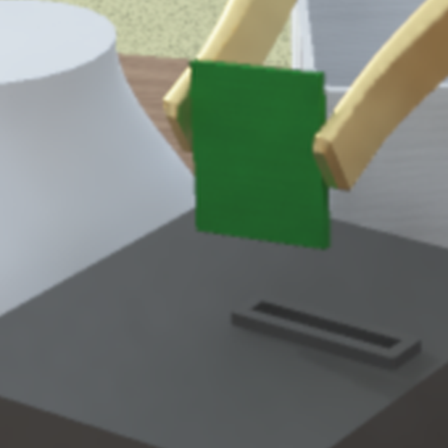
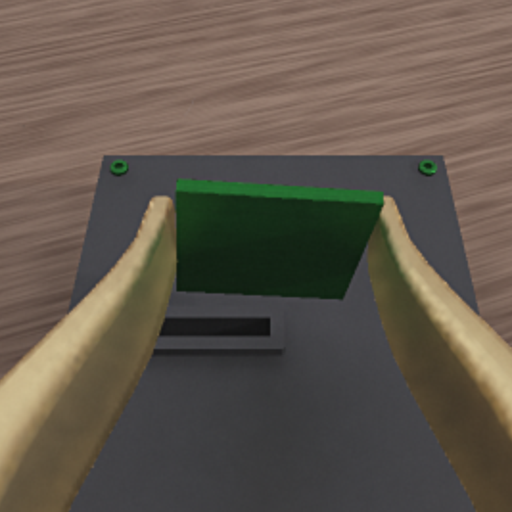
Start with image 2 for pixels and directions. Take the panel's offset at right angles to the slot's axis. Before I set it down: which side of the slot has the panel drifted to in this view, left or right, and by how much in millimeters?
Right, 16.6 millimeters
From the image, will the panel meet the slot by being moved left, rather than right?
Yes
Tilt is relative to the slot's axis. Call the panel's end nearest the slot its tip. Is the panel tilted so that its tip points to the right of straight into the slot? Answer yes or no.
no
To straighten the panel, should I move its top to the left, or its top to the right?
Top to the left
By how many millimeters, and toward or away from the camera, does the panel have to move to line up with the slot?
2.7 mm away from the camera.
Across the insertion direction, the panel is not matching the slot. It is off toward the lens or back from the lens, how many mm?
Toward the lens, 2.7 mm.
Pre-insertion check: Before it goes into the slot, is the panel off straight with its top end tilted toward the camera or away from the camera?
Its top end is tilted 8° toward the camera.
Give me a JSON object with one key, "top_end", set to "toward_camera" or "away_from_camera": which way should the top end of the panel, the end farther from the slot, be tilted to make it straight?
{"top_end": "away_from_camera"}
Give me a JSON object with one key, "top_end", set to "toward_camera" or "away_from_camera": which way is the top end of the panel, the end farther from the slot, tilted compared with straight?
{"top_end": "toward_camera"}
